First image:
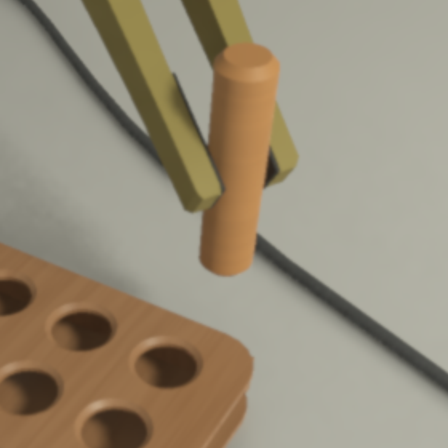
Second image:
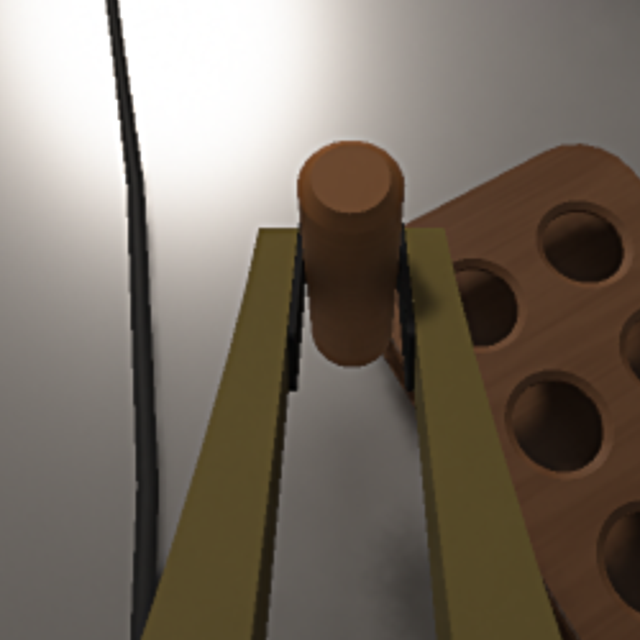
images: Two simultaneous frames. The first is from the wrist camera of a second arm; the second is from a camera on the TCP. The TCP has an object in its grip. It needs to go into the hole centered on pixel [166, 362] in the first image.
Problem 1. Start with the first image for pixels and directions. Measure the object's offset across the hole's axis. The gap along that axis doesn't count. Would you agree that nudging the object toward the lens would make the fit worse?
No
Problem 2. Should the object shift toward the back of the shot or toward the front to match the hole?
Toward the front
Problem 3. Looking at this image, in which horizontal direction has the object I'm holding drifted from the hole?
To the right.
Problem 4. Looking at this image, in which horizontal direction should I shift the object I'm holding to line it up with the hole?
To the left.
